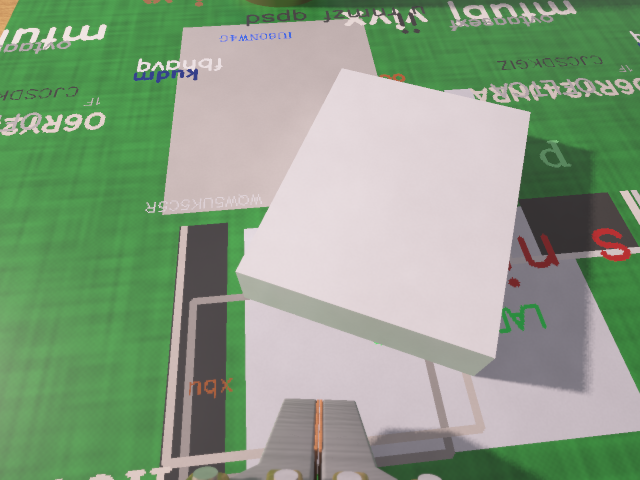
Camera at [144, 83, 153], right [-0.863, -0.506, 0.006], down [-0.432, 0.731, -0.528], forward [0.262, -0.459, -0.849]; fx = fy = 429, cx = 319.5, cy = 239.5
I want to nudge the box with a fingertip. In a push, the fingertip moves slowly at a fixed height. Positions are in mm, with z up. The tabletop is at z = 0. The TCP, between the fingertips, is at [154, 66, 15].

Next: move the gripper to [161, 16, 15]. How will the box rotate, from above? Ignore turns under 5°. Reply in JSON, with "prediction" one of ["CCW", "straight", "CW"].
{"prediction": "straight"}

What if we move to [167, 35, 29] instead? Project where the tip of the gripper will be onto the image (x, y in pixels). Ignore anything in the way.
[329, 306]
